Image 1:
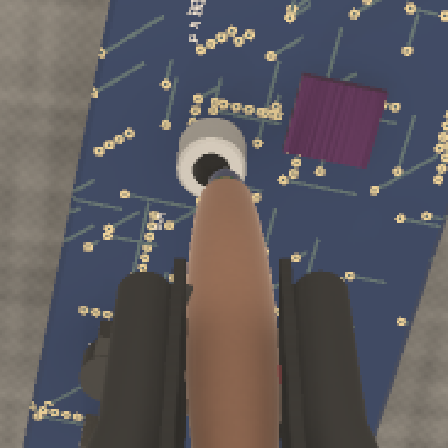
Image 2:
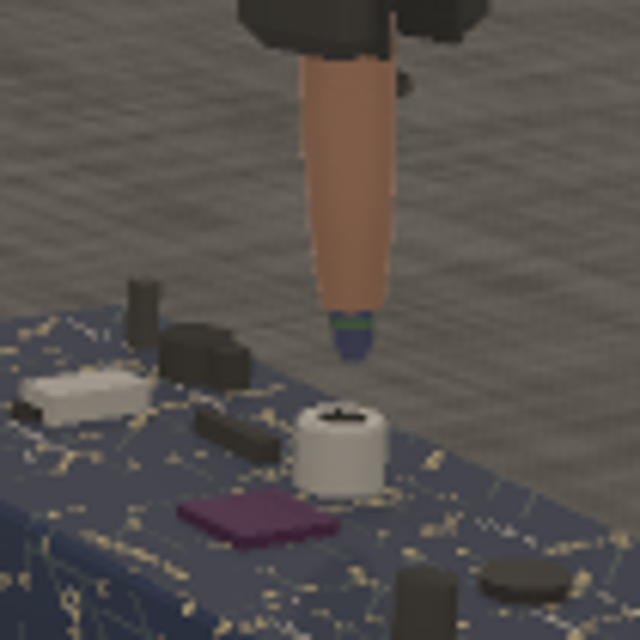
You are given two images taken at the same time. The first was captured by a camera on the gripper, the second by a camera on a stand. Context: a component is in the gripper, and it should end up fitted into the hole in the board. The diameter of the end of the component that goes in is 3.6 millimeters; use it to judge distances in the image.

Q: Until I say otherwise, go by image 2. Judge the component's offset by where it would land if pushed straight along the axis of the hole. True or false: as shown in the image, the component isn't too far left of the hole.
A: True
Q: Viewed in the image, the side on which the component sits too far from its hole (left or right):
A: Right
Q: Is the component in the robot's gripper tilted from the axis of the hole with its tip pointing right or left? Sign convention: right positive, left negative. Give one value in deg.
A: 4
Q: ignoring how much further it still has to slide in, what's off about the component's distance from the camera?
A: it's too close
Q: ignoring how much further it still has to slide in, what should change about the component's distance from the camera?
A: make it farther
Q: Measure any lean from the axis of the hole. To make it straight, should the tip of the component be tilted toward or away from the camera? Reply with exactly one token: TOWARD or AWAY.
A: AWAY
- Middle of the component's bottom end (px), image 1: (224, 176)
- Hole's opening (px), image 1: (211, 170)
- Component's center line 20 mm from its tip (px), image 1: (229, 292)
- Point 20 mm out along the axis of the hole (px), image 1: (208, 266)
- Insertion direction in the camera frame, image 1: [0.00, -0.38, 0.93]
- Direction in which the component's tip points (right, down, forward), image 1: [-0.03, -0.45, 0.89]
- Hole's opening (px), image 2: (342, 417)
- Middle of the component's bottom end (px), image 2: (353, 360)
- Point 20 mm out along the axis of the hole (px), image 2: (356, 181)
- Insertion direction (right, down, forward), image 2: [-0.05, 0.98, 0.17]
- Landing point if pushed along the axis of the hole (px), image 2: (349, 426)
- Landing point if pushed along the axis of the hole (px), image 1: (225, 152)
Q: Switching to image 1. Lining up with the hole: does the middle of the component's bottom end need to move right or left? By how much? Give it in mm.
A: Left, 1.4 mm
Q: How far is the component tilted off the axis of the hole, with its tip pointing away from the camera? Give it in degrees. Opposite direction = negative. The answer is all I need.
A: -4
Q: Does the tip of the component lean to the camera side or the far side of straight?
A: It leans to the camera side, by 4°.
